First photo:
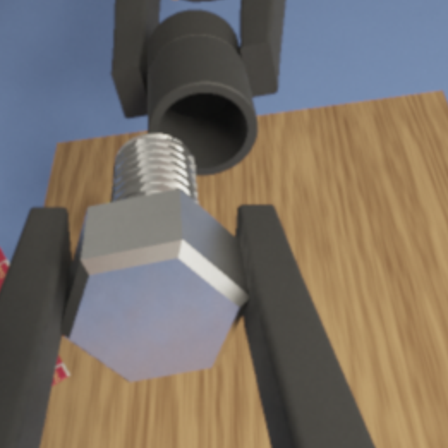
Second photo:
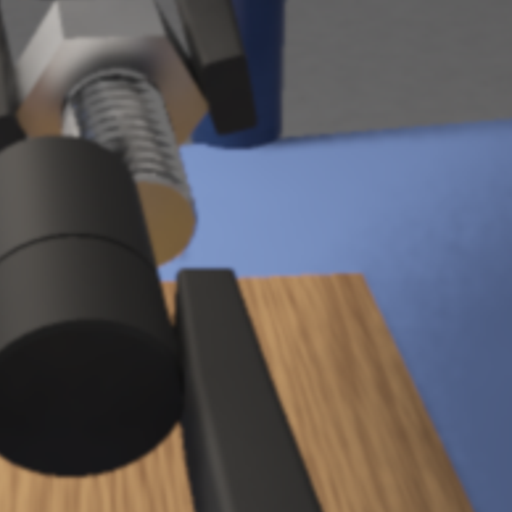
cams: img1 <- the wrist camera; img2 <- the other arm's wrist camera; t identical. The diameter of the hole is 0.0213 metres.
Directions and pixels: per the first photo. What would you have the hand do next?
Tilt the grasped workpiece's back end 2 degrees to the far side, pivoting on its tip. Shift the grasped workpiece 12.1 mm right and 8.1 mm to the near side. Then push it straight in.
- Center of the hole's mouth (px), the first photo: (202, 131)
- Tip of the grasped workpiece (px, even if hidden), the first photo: (154, 166)
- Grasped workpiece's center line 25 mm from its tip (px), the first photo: (153, 230)
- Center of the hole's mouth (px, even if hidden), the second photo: (54, 206)
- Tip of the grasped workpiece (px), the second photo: (138, 228)
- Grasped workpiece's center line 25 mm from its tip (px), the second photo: (118, 141)
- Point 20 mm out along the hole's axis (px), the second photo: (45, 140)
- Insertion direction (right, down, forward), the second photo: [0.09, 0.53, -0.84]
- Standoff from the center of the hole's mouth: 1.4 mm
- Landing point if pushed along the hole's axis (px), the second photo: (139, 233)
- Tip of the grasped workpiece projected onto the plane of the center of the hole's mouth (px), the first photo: (154, 163)

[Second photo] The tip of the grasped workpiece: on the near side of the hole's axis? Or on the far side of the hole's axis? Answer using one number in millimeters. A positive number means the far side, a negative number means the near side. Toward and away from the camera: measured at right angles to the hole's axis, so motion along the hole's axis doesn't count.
8.0

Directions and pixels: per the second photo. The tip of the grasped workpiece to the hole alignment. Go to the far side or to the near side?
Near side
